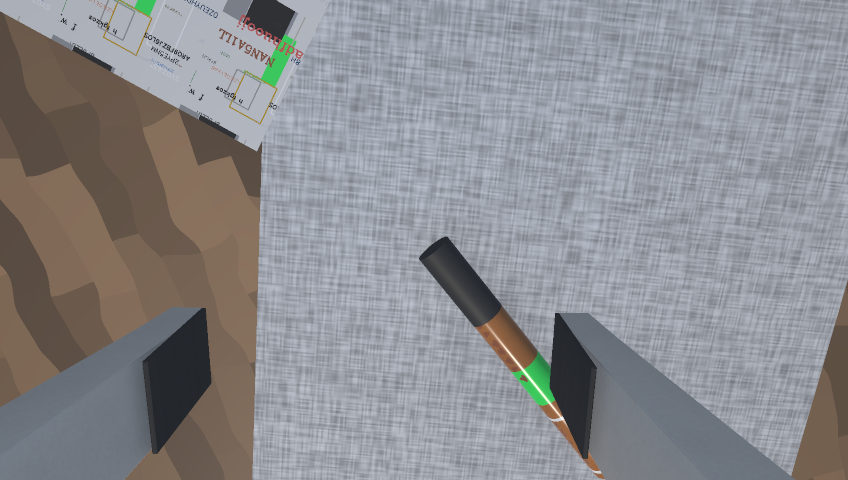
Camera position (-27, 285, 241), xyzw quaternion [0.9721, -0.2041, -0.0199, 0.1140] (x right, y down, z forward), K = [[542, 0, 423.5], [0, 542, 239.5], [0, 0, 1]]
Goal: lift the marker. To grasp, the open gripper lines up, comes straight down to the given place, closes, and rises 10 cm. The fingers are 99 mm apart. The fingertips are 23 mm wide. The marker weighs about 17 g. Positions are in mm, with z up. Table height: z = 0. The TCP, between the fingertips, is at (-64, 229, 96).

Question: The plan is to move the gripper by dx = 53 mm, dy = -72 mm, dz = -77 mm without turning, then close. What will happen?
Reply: The fingers miss it, and close on air.
